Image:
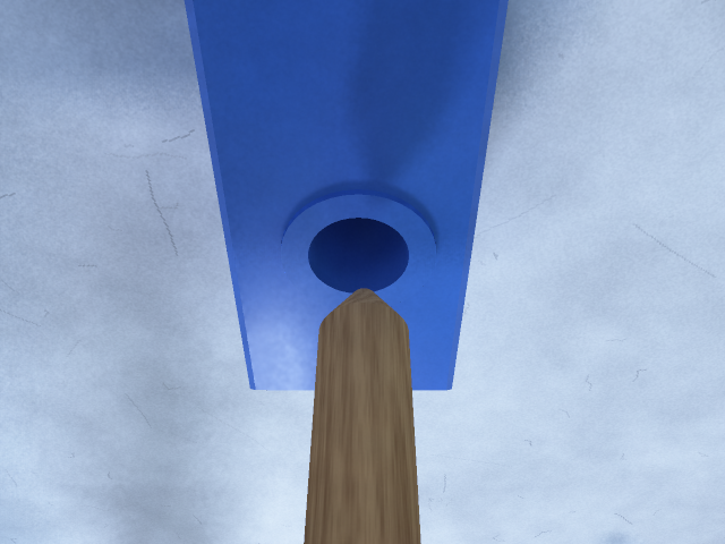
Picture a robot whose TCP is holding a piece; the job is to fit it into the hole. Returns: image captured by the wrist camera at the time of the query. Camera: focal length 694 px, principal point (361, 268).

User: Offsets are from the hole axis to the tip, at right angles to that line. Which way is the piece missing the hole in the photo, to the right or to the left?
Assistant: It's missing it to the right.
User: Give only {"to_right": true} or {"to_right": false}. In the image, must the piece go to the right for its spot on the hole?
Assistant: {"to_right": false}
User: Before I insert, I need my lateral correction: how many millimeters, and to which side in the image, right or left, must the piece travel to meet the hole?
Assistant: 1.0 mm, left
